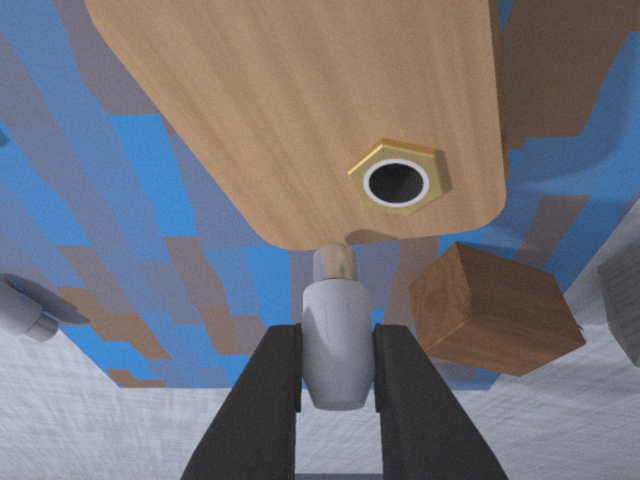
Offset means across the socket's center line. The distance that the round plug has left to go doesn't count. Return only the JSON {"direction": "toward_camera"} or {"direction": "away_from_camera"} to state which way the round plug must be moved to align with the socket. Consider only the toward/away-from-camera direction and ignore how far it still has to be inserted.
{"direction": "toward_camera"}

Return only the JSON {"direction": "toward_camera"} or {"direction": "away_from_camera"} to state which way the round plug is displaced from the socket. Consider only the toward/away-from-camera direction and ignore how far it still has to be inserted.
{"direction": "away_from_camera"}

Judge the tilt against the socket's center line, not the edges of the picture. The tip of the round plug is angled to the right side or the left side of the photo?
It is angled to the left side.

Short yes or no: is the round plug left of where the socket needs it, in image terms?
Yes

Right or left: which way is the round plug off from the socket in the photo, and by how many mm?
Left, 13 mm

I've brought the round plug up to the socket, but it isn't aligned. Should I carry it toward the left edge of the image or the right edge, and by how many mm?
The right edge, 13 mm

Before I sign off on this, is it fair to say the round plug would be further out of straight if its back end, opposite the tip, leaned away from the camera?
Yes

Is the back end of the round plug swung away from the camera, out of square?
Yes

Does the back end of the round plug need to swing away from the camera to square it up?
No
